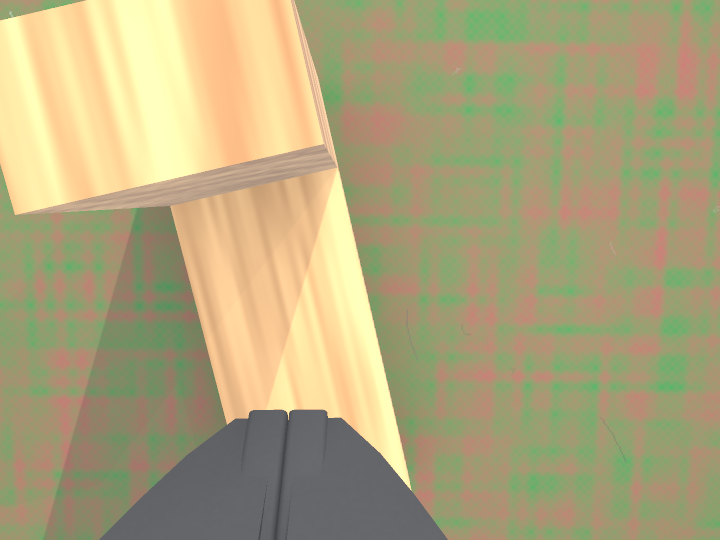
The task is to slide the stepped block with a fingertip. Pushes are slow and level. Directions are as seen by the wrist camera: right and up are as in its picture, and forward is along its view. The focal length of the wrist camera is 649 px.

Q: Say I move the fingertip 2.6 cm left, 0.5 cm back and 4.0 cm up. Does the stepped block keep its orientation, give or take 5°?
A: No
